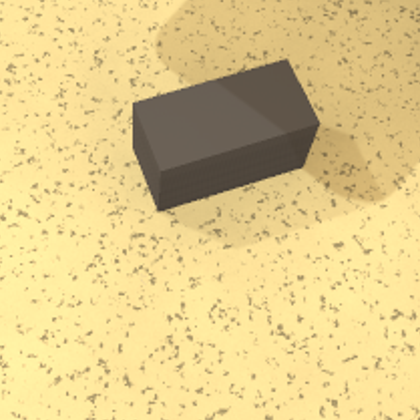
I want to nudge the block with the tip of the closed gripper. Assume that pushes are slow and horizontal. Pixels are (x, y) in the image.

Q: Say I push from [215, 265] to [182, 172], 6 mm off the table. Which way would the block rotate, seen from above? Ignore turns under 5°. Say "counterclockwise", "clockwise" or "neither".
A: clockwise
